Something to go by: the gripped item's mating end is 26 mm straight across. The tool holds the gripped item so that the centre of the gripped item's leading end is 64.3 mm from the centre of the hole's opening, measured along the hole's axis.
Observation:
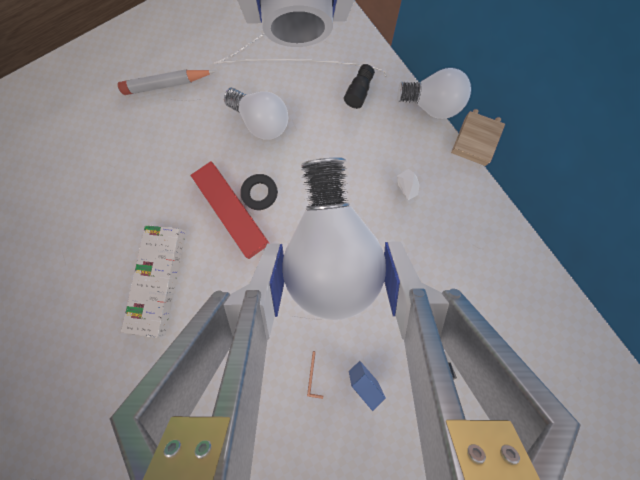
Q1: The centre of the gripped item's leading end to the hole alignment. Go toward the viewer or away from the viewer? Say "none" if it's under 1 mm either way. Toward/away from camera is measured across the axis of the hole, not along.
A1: toward

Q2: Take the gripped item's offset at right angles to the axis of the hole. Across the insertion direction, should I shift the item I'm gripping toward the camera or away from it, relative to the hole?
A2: I should shift it toward the camera.

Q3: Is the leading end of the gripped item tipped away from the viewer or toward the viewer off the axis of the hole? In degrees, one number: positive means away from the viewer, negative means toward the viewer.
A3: +0.1

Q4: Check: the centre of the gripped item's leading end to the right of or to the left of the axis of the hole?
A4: right

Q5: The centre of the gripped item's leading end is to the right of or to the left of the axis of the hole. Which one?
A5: right

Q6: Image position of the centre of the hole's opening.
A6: [298, 28]

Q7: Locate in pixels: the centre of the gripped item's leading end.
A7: [323, 161]

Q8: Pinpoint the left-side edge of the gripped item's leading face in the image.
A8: [302, 163]

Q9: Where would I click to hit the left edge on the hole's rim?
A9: [271, 30]

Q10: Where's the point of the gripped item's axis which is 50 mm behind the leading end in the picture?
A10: [332, 250]

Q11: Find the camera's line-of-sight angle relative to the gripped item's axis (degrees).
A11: 82.9°

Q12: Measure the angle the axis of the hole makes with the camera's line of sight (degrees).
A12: 61.9°

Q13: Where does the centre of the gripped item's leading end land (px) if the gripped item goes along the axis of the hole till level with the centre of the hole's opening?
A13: [316, 34]

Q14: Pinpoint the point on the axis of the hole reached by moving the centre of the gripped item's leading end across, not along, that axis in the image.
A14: [306, 160]
